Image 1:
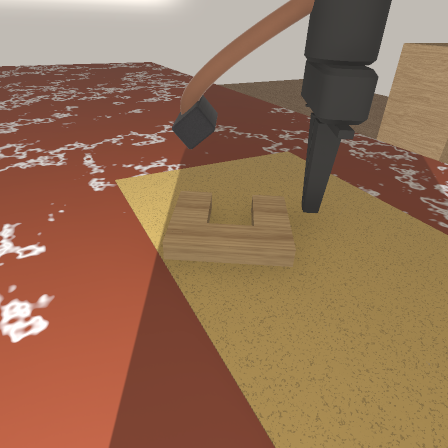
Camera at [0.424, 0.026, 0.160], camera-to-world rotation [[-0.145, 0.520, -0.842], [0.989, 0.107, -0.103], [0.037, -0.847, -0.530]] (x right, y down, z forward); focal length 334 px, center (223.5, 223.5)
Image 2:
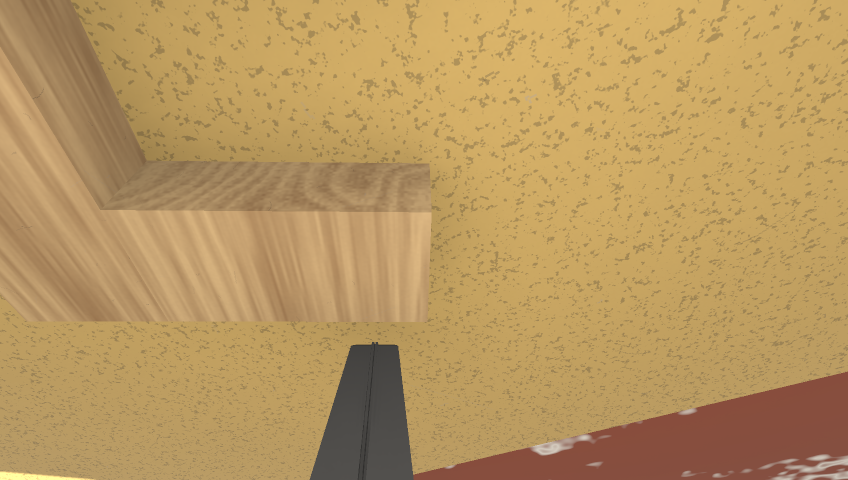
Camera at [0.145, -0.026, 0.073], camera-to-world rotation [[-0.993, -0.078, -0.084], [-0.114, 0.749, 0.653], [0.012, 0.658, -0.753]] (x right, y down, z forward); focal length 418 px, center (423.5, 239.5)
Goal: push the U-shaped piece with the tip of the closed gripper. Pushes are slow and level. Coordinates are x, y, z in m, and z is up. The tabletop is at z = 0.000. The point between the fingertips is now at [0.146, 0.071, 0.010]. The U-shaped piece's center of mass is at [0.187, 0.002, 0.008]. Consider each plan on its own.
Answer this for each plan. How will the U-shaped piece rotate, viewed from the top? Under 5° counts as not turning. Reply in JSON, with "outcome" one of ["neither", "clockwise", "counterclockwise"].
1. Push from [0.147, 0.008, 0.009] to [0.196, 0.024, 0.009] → {"outcome": "clockwise"}
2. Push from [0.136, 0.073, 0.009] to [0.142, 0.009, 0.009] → {"outcome": "counterclockwise"}
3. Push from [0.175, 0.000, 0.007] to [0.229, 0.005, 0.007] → {"outcome": "neither"}
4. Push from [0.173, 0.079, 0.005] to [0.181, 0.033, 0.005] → {"outcome": "neither"}
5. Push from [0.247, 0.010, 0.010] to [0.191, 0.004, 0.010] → {"outcome": "neither"}
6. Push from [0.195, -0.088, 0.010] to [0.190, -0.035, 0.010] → {"outcome": "neither"}
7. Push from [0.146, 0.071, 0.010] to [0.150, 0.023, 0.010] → {"outcome": "counterclockwise"}
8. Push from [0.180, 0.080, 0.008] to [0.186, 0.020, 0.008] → {"outcome": "neither"}
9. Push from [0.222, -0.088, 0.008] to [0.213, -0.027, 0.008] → {"outcome": "counterclockwise"}
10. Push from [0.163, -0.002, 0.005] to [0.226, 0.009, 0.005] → {"outcome": "neither"}
